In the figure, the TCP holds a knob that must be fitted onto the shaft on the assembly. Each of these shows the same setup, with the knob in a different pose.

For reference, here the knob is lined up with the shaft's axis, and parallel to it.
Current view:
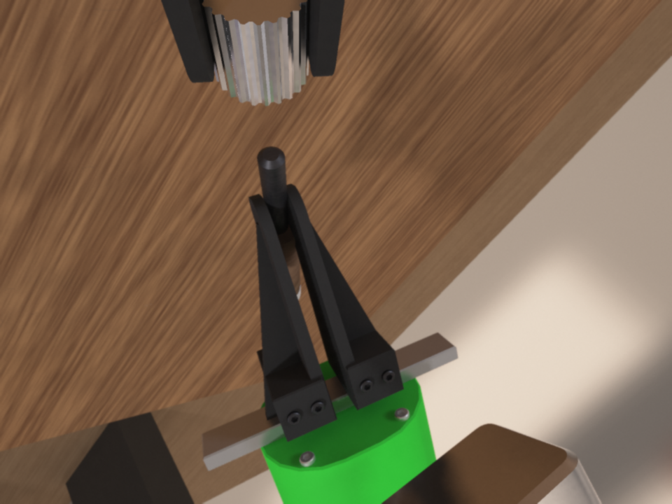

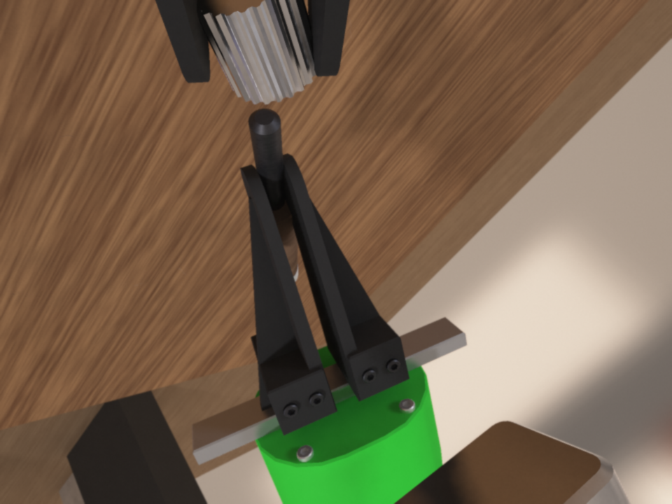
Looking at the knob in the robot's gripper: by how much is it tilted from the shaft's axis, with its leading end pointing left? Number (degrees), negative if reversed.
-15
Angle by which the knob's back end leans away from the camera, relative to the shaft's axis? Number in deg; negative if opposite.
12
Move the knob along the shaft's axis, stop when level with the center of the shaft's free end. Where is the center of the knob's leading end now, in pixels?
(278, 110)
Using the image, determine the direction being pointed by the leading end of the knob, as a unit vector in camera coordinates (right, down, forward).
[0.21, 0.50, 0.84]

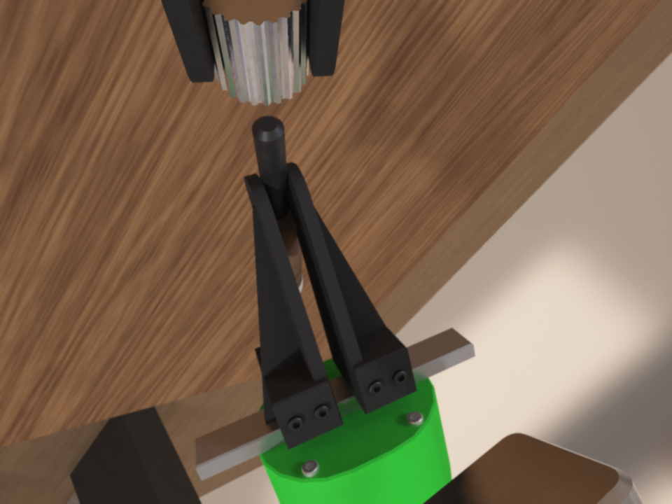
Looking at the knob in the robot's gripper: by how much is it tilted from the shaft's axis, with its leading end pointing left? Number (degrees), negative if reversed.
0
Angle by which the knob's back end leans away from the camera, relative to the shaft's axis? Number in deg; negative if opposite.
1
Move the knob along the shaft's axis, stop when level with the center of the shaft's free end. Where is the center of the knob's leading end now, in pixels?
(266, 111)
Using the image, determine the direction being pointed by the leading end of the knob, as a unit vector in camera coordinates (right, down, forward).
[-0.07, 0.40, 0.91]

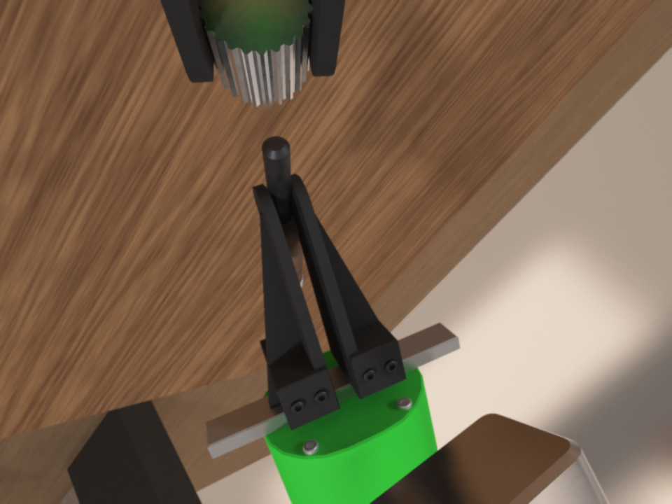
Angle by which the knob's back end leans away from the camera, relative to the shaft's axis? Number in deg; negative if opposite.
-14
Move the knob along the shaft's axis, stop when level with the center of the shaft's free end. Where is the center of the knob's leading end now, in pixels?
(270, 144)
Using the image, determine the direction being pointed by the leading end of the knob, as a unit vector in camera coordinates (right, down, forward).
[-0.10, 0.14, 0.99]

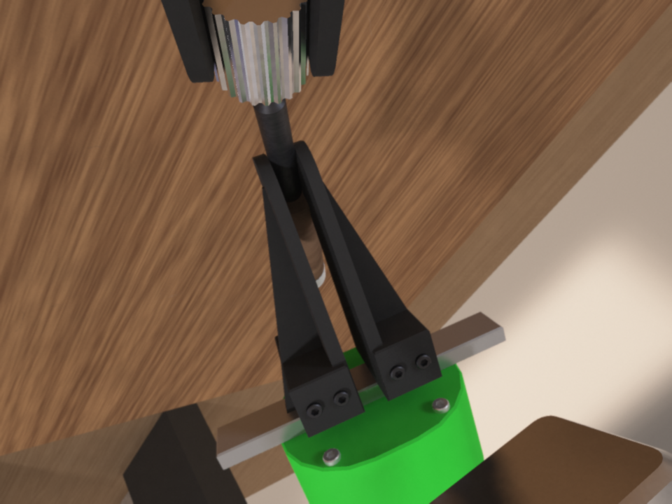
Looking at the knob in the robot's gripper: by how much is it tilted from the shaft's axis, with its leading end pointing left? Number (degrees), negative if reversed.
5
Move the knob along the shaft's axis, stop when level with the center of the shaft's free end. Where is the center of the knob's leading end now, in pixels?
(268, 95)
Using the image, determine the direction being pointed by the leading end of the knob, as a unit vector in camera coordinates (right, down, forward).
[-0.07, 0.40, 0.91]

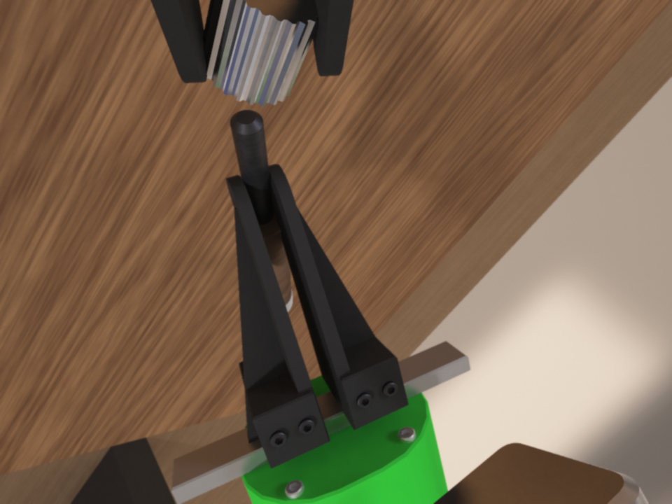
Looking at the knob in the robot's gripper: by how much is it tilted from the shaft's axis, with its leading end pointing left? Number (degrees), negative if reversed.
21
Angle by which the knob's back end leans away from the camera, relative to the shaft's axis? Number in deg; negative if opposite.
1
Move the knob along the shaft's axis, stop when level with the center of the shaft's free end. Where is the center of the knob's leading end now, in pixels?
(252, 110)
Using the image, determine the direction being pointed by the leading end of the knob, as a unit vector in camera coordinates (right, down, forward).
[-0.41, 0.49, 0.77]

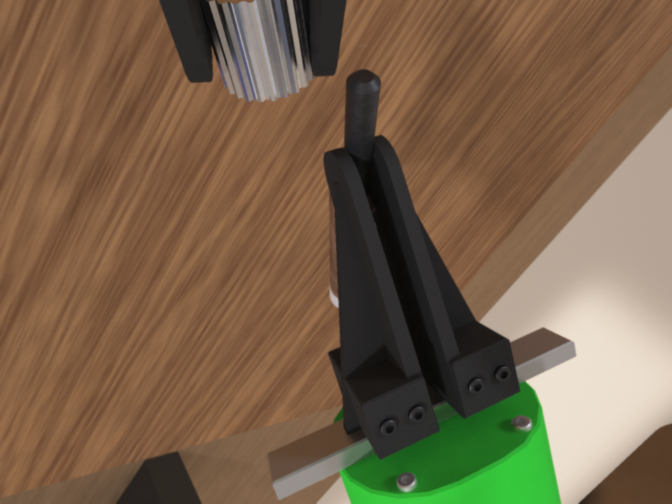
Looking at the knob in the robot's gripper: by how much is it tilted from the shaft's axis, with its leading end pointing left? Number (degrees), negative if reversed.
-5
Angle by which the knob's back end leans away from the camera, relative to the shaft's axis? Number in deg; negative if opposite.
8
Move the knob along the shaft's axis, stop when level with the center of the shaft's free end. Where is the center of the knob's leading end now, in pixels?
(270, 80)
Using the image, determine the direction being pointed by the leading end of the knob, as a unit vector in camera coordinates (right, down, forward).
[0.09, 0.59, 0.80]

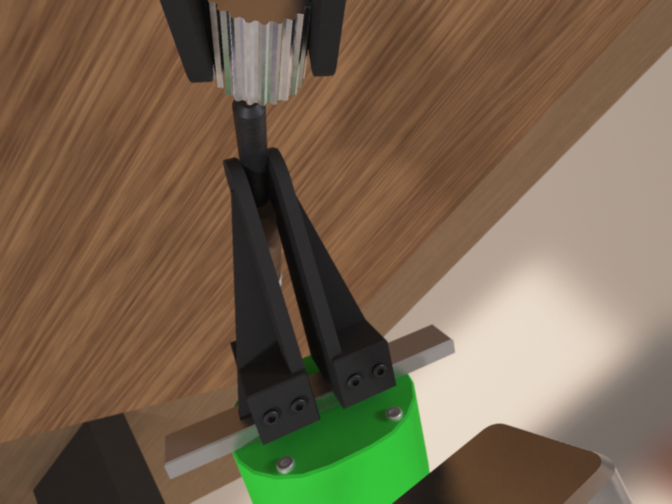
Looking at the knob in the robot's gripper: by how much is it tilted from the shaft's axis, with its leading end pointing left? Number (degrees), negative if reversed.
3
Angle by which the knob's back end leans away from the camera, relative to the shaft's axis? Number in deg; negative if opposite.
0
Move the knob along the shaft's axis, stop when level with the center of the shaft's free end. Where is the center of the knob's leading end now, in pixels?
(259, 100)
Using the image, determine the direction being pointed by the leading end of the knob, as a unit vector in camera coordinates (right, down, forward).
[-0.17, 0.42, 0.89]
